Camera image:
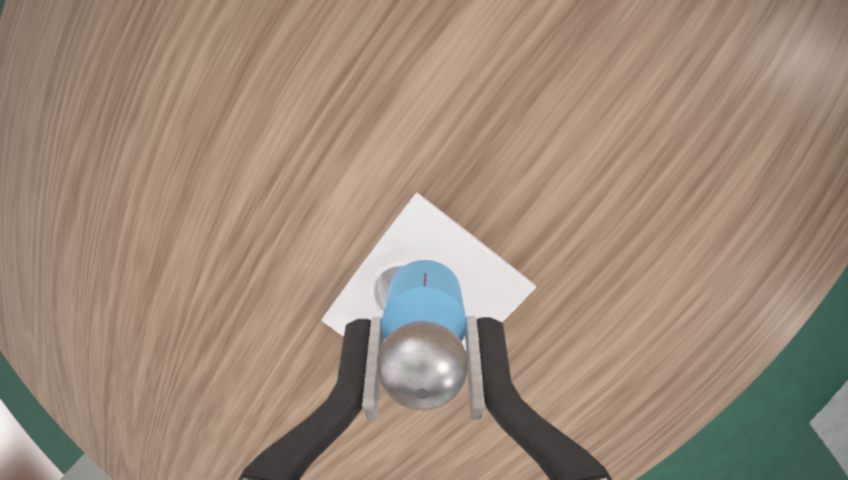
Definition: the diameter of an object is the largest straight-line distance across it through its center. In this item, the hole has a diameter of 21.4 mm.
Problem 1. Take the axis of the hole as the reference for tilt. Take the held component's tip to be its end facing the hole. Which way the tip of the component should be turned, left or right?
It should be turned to the right.

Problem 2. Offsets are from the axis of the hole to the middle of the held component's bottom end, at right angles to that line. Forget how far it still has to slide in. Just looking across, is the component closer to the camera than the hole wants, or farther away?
closer

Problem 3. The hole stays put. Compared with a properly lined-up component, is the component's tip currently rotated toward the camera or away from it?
The tip is rotated 4° away from the camera.

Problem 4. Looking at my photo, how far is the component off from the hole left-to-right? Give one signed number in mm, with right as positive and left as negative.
+5.8 mm
